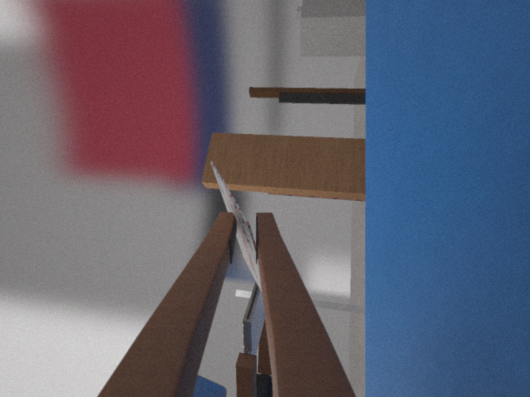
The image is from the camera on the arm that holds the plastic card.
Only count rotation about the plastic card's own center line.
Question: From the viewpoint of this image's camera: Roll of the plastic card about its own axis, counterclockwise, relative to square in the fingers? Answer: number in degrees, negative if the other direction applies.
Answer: 24
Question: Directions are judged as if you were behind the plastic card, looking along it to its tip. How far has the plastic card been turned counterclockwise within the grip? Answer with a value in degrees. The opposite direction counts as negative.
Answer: 24
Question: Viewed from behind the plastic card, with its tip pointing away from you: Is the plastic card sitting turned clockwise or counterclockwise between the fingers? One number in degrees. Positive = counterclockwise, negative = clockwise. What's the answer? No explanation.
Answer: 24
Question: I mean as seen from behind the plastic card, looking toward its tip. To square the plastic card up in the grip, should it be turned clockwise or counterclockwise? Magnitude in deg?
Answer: clockwise, 24°
